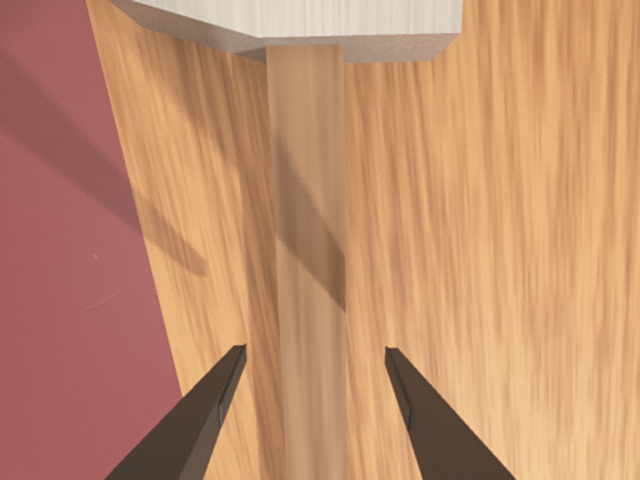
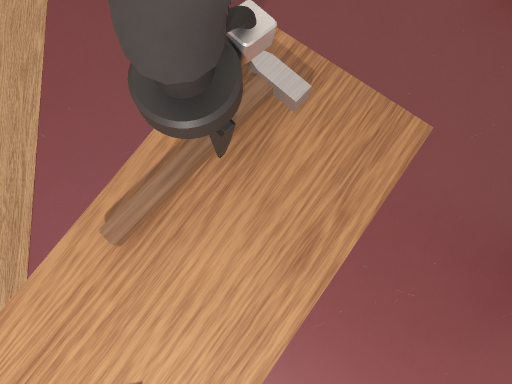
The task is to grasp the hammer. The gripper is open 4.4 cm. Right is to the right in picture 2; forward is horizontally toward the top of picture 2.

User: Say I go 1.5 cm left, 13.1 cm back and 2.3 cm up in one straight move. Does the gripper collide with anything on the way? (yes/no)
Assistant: no
